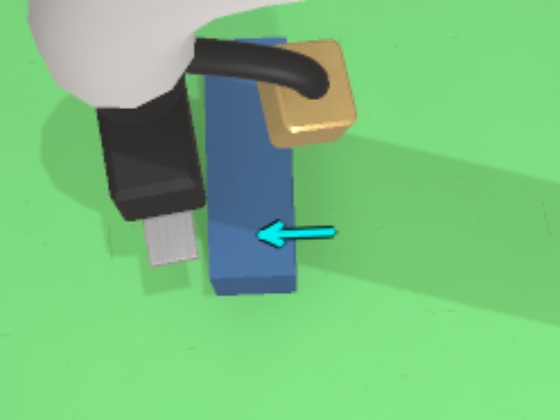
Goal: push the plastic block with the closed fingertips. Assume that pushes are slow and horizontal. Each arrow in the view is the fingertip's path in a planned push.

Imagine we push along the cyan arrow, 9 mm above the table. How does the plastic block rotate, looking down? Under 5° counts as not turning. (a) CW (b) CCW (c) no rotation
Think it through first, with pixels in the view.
The push goes from [331, 232] to [262, 235].
In the view, it goes mostly left.
The center of mass is at [251, 168]. Projected to the push's height, it's at [252, 175].
The push's line passes below the center of mass.
Pushing left, below the center of mass, turns it clockwise.
Answer: a
